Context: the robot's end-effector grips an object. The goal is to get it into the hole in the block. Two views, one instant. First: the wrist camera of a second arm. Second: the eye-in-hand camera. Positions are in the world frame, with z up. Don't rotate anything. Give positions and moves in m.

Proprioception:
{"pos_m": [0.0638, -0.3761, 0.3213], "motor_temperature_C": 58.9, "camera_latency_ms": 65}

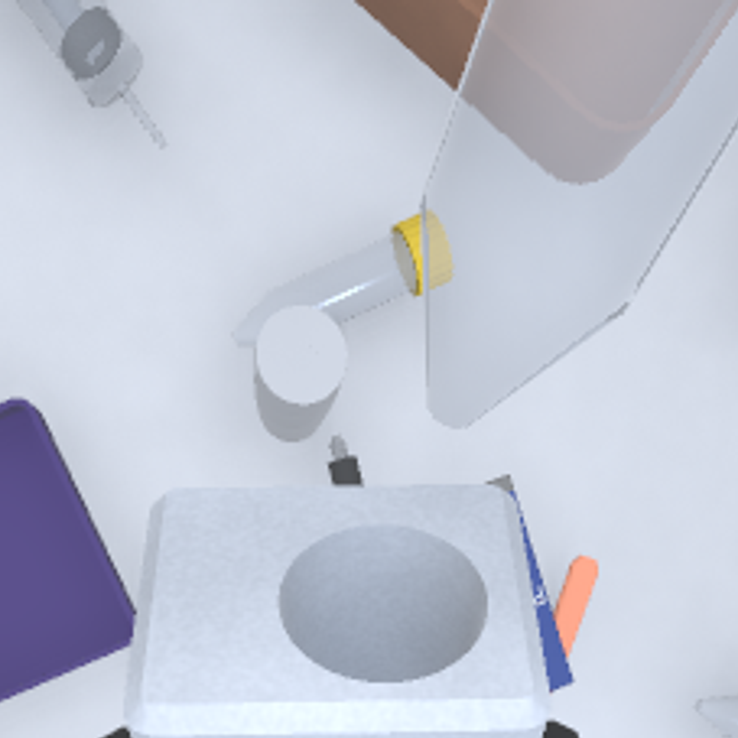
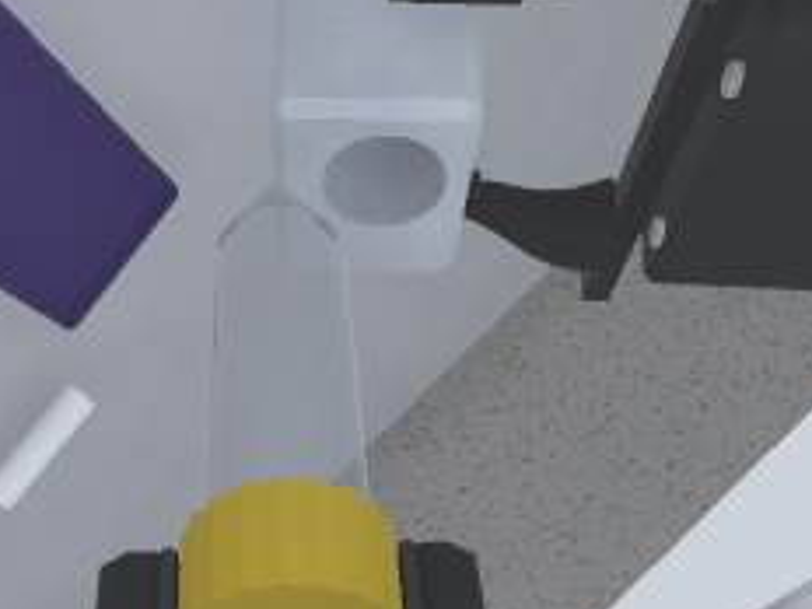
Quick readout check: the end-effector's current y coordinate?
-0.3761 m
